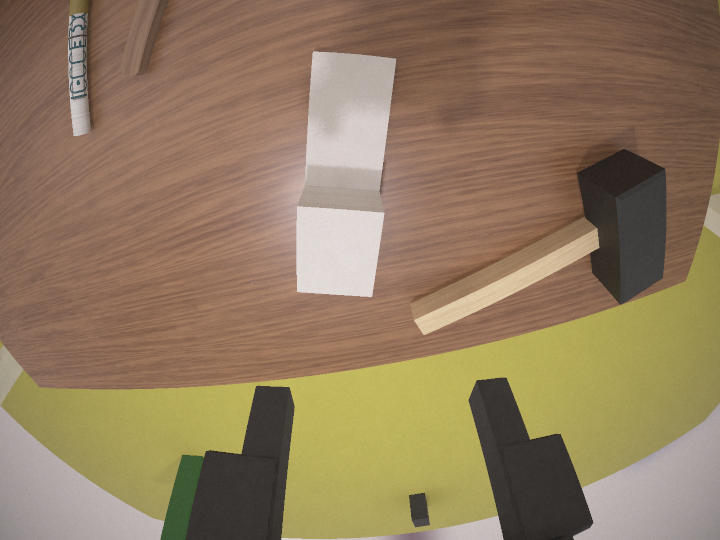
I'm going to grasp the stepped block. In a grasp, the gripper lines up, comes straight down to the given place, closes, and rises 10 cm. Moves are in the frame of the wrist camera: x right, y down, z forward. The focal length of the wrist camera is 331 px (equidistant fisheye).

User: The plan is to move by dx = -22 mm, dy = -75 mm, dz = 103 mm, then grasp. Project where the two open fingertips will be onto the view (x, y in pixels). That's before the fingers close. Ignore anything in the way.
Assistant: (290, 221) and (388, 219)

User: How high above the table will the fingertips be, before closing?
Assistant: 36 mm

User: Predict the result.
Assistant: It's held firmly, and lifts cleanly.

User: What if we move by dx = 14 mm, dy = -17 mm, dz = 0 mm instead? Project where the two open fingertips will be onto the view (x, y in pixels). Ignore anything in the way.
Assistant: (331, 349) and (509, 341)

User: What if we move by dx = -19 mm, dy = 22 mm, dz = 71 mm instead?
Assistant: (286, 384) and (397, 384)

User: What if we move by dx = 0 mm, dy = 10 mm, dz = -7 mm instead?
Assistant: (290, 429) and (475, 421)

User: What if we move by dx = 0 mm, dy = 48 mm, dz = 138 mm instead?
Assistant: (329, 388) and (410, 385)
